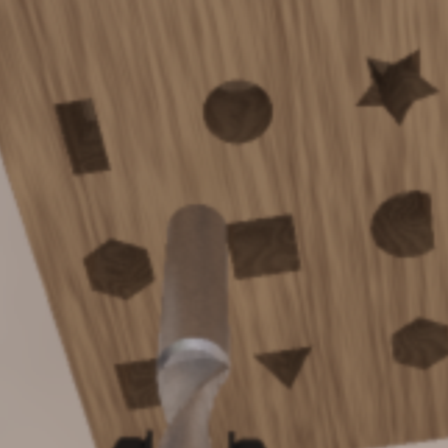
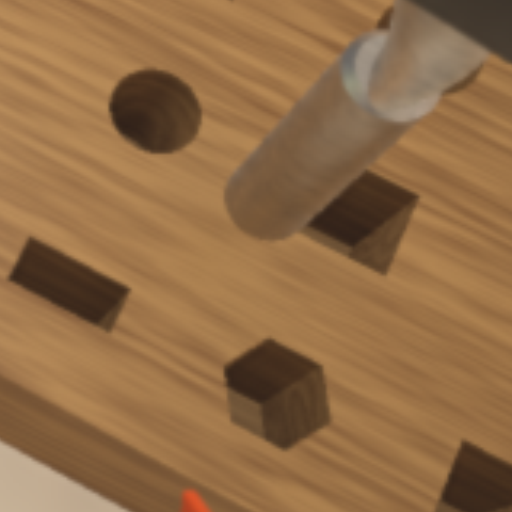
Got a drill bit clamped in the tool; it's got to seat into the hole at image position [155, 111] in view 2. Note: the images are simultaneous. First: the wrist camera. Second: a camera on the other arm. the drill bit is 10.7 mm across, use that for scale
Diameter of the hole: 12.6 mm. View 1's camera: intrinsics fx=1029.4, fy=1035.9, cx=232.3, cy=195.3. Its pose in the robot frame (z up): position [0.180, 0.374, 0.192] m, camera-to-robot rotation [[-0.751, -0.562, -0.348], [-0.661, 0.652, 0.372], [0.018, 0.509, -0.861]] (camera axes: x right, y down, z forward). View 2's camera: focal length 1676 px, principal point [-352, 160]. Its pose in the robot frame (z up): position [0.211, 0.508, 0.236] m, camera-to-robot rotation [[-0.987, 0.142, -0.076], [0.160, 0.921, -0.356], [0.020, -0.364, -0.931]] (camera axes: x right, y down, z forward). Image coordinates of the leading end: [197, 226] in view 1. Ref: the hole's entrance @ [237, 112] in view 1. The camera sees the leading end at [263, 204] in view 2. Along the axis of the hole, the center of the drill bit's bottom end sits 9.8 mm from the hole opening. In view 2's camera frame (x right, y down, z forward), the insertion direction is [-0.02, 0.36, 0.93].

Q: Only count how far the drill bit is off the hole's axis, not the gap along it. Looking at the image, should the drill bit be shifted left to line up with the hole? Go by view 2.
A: Yes

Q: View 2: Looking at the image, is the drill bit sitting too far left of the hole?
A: No

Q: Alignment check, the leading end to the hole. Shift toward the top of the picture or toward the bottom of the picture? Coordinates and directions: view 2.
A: up

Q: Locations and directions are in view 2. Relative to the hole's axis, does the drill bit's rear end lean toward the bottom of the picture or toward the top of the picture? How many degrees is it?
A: 0°

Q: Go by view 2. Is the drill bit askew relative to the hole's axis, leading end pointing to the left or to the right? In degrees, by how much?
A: 1° right

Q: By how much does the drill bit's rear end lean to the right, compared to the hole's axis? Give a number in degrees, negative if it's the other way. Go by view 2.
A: -1
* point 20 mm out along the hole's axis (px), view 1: [240, 167]
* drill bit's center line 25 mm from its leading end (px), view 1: [194, 309]
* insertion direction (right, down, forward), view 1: [-0.02, -0.51, 0.86]
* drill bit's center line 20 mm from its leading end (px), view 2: [322, 144]
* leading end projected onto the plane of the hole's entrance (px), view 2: [236, 229]
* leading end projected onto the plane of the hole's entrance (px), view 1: [197, 198]
